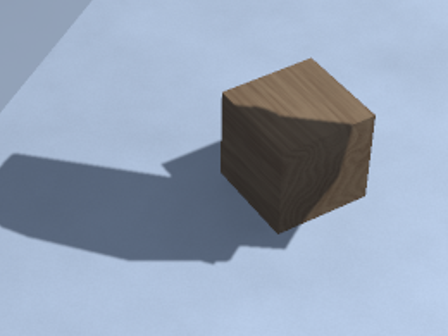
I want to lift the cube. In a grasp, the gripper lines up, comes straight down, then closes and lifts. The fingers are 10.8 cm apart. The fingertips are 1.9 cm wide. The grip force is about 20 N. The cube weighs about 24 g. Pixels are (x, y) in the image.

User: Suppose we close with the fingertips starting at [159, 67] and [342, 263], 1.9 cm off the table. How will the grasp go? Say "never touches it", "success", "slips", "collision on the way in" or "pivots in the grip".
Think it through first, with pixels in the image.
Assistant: Way in: clear.
The fingers overlap it by 1.5 cm from their tips.
Width at the pads: 3.4 cm
Once gripped, the pads press on it head-on.
Weight: about 24 g
Center of mass: [294, 145], 1.5 cm horizontally from the middle of where it's gripped
The pads can hold that.
Answer: success
